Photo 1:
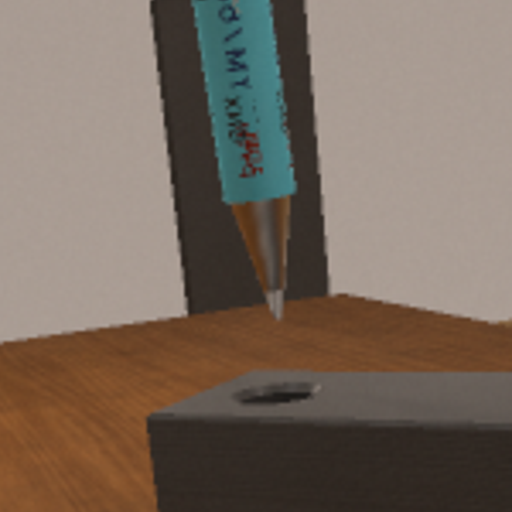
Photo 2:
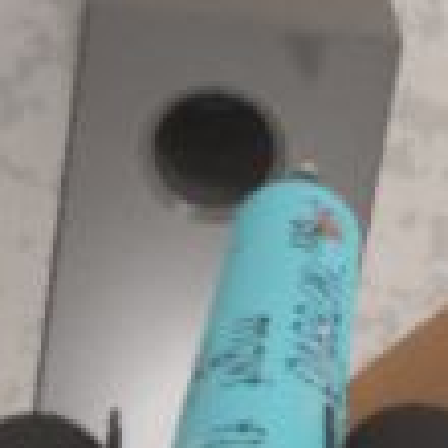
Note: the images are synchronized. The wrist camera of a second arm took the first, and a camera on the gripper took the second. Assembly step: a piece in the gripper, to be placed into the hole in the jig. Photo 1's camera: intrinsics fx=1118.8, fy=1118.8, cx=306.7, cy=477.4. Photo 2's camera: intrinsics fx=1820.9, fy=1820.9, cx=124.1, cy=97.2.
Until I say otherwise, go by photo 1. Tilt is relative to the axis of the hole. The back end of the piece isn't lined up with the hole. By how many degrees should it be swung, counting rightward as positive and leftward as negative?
+3°
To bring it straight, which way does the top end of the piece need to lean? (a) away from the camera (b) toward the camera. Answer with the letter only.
a
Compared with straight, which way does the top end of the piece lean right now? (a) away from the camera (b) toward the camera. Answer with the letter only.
b
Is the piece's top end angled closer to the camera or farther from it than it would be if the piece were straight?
It's angled closer to the camera.
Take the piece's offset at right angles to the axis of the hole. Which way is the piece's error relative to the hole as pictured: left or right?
Right
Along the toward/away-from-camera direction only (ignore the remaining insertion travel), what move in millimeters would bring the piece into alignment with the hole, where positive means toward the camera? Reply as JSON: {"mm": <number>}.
{"mm": 11.9}
